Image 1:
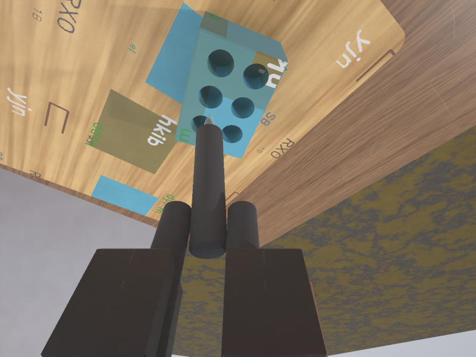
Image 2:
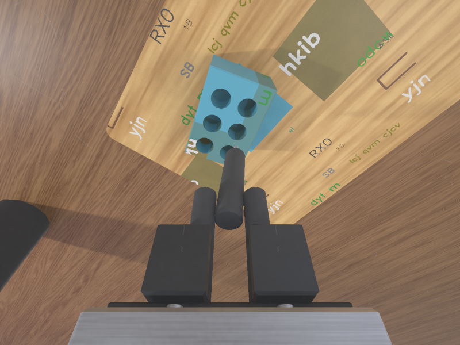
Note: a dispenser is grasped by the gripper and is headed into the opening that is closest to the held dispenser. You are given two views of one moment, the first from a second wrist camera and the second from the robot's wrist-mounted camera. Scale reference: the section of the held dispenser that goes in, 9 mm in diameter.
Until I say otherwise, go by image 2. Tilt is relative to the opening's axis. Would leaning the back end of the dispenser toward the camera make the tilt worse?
Yes
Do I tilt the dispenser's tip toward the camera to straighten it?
Yes.
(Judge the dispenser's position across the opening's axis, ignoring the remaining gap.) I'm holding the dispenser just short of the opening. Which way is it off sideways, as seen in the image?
Left.
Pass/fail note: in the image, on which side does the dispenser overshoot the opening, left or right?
Left
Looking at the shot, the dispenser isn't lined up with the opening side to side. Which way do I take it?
Right
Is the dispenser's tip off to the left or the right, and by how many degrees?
The right, 3.4°
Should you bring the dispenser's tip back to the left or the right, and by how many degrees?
The left, 3.4°
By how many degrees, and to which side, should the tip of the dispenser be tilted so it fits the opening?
3.4° to the left
